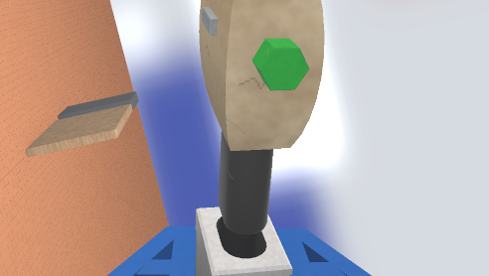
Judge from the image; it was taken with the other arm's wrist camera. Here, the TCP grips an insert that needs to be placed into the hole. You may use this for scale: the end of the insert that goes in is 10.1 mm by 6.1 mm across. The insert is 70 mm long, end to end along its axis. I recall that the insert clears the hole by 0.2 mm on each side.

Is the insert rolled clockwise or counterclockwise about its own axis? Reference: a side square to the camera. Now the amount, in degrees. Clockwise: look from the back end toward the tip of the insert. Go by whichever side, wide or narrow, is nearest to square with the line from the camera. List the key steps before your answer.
Across its tip, its midline runs from [221, 214] to [261, 212]
Square to the camera, that would run from [221, 211] to [262, 215]
So it's rolled about 15° counterclockwise
Answer: Counterclockwise, 15 degrees
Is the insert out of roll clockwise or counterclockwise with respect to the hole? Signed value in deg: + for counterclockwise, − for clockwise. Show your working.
Across its tip, its midline runs from [221, 214] to [261, 212]
Matched to the hole, that would run from [221, 214] to [261, 212]
So it's rolled about 0°
Answer: 0
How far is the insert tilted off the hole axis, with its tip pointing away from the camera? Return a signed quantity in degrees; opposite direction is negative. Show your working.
If it were straight, the insert would be seen about 55° from end-on
It's seen about 55° from end-on
Its back end leans 55 - 55 = 0°
Answer: 0
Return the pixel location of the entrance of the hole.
[240, 234]
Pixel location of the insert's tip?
[241, 213]
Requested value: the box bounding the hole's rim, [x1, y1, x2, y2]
[216, 213, 266, 258]
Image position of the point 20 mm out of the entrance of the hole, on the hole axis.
[249, 108]
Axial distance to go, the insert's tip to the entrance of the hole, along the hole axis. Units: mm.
3.6 mm
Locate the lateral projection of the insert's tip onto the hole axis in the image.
[242, 213]
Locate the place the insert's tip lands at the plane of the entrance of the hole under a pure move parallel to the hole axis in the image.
[240, 234]
